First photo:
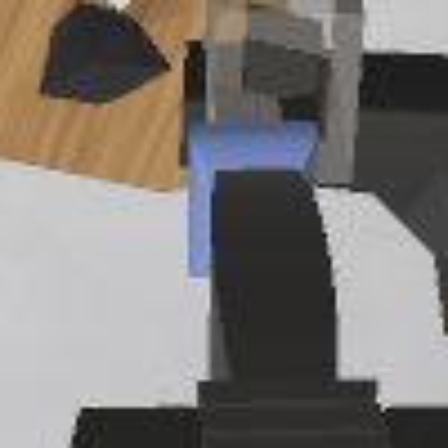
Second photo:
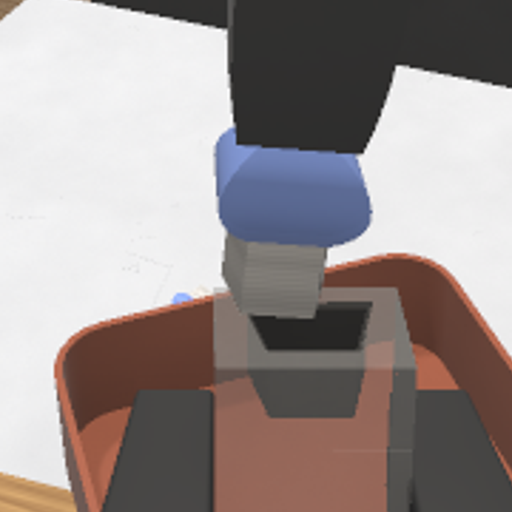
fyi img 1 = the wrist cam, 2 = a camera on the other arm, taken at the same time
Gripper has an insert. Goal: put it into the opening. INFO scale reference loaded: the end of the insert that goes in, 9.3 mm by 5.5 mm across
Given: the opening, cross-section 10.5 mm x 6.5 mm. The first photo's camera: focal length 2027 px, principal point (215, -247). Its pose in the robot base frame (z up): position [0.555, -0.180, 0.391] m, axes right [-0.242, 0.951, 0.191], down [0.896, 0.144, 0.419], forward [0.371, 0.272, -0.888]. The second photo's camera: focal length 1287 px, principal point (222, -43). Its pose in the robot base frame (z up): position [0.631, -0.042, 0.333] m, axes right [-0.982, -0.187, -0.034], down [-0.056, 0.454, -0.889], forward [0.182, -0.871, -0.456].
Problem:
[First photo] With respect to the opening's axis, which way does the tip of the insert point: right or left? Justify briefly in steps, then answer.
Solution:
Tip at (244, 131)
30 mm back along its center line: (268, 332)
If it were straight, that would be at (256, 370)
The difference has a component of 14.4 px right
At about 14.32 px/mm, that's 14.4 / 14.32 = 1.0 mm
Its rear end leans asin(1.0 / 30) = 2° that way, so its tip points left
Answer: Left
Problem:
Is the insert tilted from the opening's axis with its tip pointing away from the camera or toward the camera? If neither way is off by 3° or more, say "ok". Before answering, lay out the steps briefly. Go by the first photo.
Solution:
If it were straight, the insert would be seen about 33° from end-on
It's seen about 28° from end-on
Its rear end leans 33 - 28 = 5° toward the camera, so its tip points away from the camera
Answer: Away
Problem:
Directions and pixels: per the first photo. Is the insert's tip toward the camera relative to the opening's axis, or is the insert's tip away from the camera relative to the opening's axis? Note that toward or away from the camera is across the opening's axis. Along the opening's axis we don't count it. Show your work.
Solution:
The first photo: tip at (244, 131), opening at (285, 98)
The second photo: tip at (274, 299), opening at (310, 325)
Let g be the gap along the axis, d the offset away from the first photo's camera, and s the offset to the right in the first photo
s ≈ -3.6 mm
In the first photo it looks 2.4 mm out along the axis: 0.54 g + 0.84 d + 0.02 s = 2.4
In the second photo it looks 2.1 mm out along the axis: 0.84 g - 0.11 d - 0.53 s = 2.1
Solving: g = 0.6 mm, d = 2.6 mm
Answer: Away
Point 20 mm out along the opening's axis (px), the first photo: (298, 244)
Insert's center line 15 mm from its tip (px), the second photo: (295, 145)
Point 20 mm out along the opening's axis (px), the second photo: (315, 110)
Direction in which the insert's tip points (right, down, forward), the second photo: [-0.10, 0.94, 0.31]
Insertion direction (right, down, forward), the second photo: [0.00, 0.96, 0.29]
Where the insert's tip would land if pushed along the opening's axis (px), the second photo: (274, 304)
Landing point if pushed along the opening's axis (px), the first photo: (243, 127)
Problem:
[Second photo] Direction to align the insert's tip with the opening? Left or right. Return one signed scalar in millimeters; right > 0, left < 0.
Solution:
+3.2
